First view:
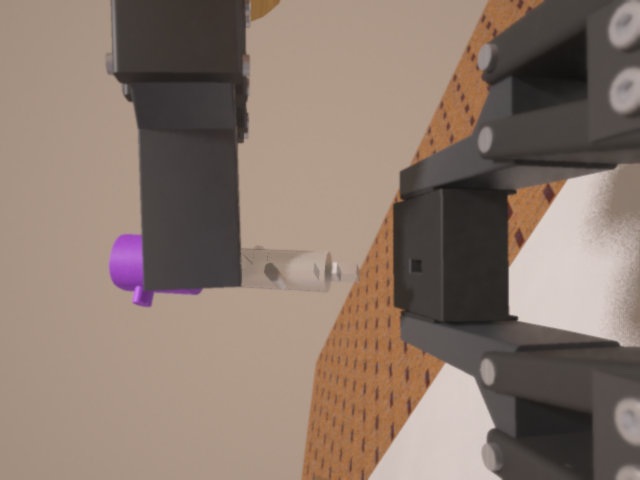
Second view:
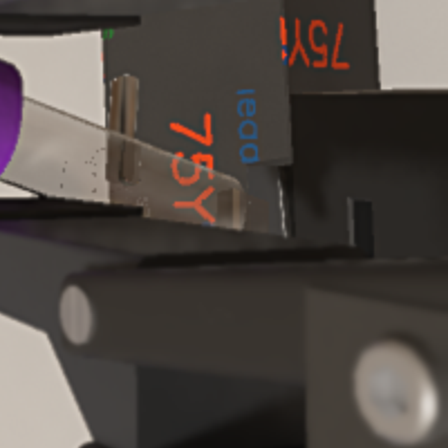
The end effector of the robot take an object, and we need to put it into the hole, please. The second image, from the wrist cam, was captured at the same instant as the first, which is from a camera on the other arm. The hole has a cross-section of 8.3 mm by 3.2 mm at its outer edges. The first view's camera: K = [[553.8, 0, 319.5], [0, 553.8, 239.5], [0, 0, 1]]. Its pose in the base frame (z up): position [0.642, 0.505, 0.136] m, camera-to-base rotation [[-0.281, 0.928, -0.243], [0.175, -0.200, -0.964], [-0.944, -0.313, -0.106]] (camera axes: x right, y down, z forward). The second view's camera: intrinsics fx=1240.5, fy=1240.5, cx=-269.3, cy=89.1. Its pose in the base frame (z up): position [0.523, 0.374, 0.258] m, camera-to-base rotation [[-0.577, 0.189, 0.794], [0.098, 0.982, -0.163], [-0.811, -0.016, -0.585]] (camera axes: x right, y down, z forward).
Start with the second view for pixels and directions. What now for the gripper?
Swing the object's rear end 21° toward the bottom of the picture and 6° away from the viewer, pivoting on its tip. Twist it 18° clockwise, as seen from its rear end. Shift the object 1 mm toward the bottom of the picture and 2 mm toward the viewer. Then guide it straight in.
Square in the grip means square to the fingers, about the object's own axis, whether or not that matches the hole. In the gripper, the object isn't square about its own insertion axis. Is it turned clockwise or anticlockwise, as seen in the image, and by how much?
anticlockwise, 17°
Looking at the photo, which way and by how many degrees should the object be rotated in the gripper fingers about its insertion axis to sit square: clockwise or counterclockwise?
clockwise, 17°
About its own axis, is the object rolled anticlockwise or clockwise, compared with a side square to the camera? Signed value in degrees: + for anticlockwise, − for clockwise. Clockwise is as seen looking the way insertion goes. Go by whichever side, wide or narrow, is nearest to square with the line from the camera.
28
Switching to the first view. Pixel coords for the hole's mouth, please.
(415, 266)
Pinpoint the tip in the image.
(358, 273)
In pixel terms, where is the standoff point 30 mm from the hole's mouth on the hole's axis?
(296, 266)
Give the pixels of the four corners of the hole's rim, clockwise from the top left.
(409, 259), (421, 259), (421, 273), (409, 272)
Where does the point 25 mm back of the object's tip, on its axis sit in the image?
(261, 268)
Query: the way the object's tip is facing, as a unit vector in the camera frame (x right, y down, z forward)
[0.98, 0.03, -0.19]
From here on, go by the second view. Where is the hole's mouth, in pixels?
(361, 232)
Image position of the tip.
(260, 232)
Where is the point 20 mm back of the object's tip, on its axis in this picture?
(137, 186)
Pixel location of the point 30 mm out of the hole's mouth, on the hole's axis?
(165, 252)
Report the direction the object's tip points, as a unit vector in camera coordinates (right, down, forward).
[0.89, 0.32, 0.32]
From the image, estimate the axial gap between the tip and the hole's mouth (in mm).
14 mm
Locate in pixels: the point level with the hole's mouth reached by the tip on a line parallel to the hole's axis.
(350, 224)
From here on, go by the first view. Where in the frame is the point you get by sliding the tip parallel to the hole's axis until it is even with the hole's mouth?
(413, 272)
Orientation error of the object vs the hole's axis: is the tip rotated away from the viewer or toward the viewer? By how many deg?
Toward, 21°
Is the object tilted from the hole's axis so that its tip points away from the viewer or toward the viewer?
Toward
